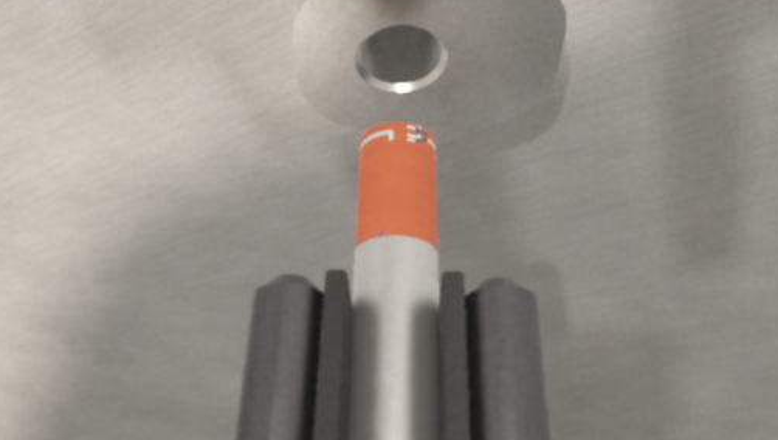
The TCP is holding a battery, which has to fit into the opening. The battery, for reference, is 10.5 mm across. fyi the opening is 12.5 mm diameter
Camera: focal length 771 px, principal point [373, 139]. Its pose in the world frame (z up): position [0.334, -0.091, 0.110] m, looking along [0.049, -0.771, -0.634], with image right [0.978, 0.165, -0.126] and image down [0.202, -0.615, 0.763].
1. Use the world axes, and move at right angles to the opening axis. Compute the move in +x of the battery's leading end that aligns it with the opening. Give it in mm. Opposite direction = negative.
+1
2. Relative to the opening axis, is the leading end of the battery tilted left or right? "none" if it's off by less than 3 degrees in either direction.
Right
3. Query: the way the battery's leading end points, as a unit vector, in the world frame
[-0.11, 0.08, -0.99]
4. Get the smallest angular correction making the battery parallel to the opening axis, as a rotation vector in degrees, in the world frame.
[-6, 2, 1]
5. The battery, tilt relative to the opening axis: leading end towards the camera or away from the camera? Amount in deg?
Towards, 5 degrees
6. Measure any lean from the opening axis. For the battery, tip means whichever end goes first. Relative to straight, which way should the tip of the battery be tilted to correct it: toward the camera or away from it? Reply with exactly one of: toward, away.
away
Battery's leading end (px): [398, 141]
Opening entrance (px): [401, 59]
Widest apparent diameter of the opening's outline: 81 px
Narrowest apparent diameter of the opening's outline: 58 px
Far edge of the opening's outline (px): [402, 87]
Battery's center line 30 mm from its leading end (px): [394, 352]
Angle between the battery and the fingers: 0 degrees
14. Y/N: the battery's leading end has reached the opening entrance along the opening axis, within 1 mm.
No
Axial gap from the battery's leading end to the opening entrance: 16 mm
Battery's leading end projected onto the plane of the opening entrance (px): [393, 61]
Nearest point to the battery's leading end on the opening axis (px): [406, 139]
